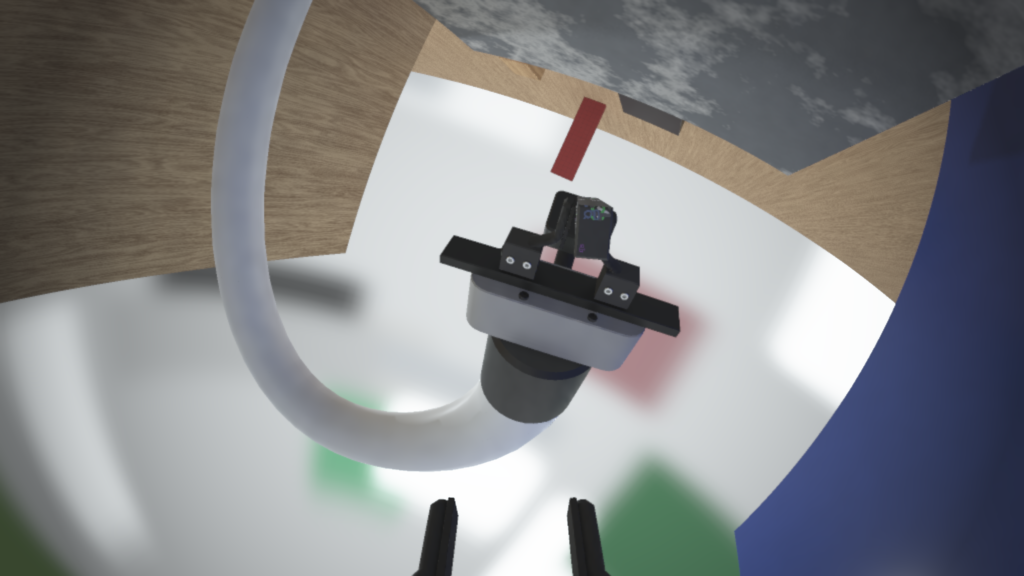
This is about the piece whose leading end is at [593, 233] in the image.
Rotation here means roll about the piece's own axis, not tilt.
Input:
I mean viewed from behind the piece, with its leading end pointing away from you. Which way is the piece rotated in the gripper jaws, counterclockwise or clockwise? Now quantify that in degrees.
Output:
Clockwise, 13°
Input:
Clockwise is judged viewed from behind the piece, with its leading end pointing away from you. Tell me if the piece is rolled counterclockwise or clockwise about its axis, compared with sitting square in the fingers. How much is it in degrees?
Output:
Clockwise, 13°
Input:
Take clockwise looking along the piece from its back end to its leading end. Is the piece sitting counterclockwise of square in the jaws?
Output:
No
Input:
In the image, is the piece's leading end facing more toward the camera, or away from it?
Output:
Toward
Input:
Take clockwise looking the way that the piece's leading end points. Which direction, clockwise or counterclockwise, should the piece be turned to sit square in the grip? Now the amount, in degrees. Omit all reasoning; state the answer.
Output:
Counterclockwise, 13°
